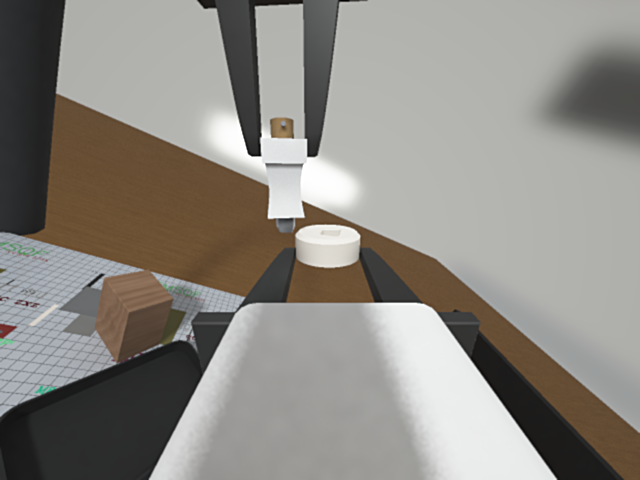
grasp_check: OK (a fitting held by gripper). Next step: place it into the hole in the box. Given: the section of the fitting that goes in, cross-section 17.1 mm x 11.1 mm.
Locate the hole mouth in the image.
(330, 232)
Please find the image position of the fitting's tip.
(285, 230)
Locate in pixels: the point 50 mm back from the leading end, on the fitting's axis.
(282, 146)
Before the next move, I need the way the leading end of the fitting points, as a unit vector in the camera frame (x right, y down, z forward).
[-0.01, 0.96, 0.29]
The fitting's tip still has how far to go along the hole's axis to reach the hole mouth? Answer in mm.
0.2 mm
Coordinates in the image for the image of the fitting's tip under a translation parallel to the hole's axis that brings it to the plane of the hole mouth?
(285, 230)
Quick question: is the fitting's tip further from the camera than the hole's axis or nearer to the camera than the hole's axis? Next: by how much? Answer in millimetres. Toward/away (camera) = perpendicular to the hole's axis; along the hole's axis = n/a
Hard to tell from this view: probably between 1.0 mm nearer and 9.0 mm further. I'd look again from closer, or from another side.
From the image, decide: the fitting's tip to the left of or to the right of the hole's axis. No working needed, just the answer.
Left
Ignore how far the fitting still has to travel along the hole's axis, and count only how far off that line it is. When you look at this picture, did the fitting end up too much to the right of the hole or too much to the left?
left
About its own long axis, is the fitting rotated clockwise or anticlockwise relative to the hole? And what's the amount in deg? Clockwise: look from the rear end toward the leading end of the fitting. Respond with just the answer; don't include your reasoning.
Anticlockwise, 23 degrees
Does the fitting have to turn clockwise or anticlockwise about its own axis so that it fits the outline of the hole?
Clockwise
